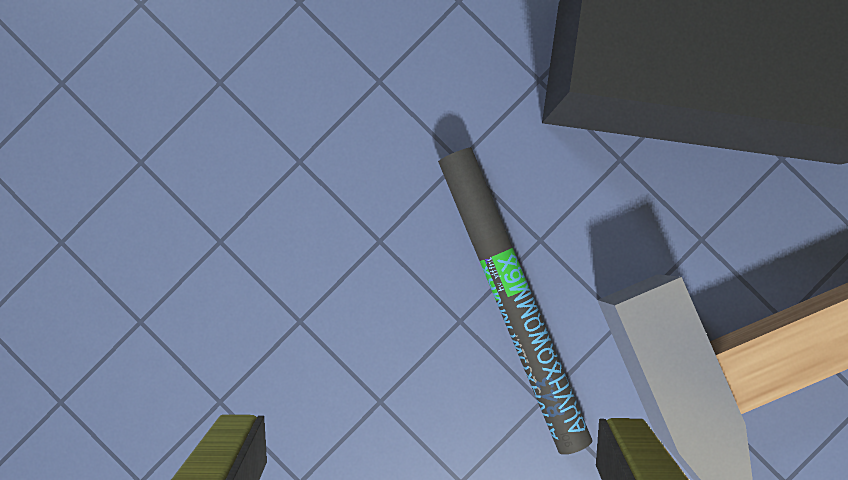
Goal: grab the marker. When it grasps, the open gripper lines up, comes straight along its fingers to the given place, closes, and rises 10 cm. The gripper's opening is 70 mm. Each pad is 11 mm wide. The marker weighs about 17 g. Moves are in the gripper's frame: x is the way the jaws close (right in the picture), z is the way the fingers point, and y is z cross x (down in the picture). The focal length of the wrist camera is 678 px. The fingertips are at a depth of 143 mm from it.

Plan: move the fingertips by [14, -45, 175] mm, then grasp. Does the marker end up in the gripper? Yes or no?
No

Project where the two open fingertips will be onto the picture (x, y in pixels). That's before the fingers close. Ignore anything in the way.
[386, 140] and [544, 140]

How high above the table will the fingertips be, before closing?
9 mm
